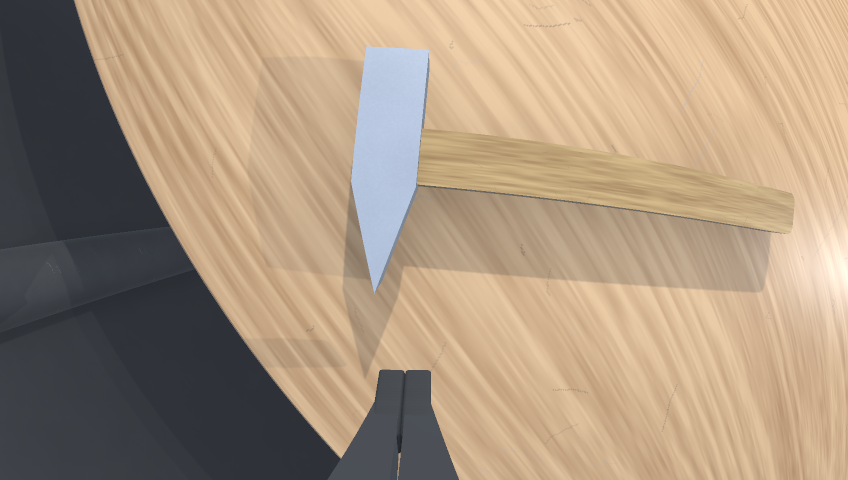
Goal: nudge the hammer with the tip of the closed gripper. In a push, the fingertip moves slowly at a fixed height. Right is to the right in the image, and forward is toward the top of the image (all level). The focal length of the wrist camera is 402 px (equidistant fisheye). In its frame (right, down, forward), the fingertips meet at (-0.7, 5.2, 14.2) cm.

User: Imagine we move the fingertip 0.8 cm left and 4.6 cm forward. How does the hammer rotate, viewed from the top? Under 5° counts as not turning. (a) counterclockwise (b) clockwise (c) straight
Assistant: b

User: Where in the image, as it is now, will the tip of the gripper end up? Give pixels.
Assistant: (382, 256)
